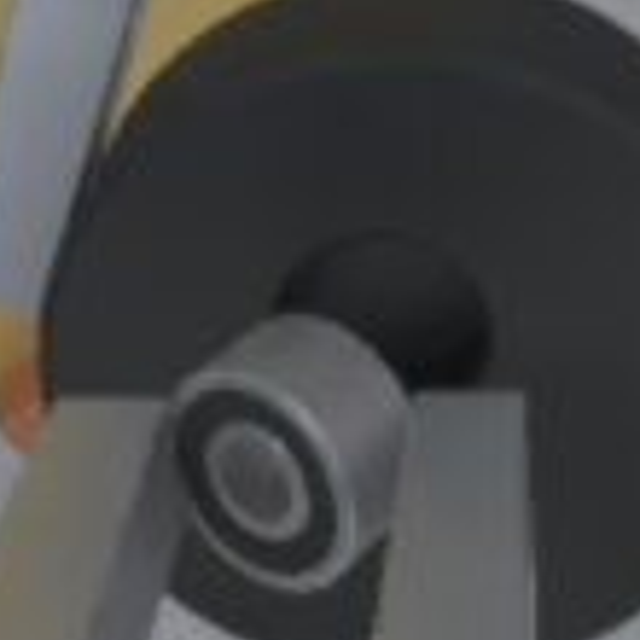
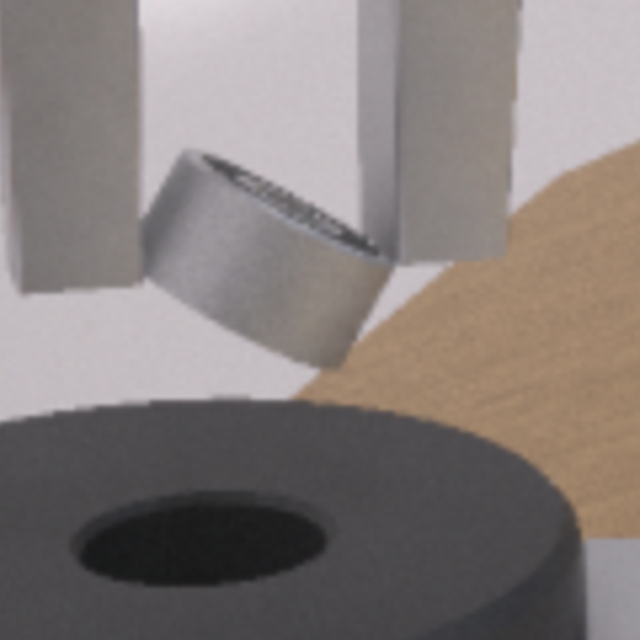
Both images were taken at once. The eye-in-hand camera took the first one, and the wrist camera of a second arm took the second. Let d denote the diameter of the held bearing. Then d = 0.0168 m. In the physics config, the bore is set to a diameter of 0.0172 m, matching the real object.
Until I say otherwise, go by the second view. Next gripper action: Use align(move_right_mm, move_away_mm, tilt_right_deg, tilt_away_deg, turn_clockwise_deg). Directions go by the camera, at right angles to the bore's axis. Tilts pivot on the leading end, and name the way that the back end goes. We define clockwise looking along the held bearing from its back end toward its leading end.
align(-1.9, 4.0, -30, -4, 0)
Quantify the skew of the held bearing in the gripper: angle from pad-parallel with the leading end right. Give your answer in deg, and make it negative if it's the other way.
-30
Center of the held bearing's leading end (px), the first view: (328, 421)
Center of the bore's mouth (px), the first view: (378, 336)
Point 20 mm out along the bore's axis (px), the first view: (343, 499)
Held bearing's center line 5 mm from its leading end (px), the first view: (283, 459)
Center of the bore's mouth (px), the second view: (205, 535)
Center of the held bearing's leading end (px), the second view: (232, 309)
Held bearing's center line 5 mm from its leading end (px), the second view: (269, 244)
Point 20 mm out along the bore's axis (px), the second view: (204, 253)
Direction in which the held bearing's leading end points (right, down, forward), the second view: [-0.48, 0.87, -0.12]
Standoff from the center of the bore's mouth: 17.0 mm
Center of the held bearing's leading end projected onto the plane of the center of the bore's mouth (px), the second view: (233, 555)
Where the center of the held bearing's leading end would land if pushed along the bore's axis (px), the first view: (359, 289)
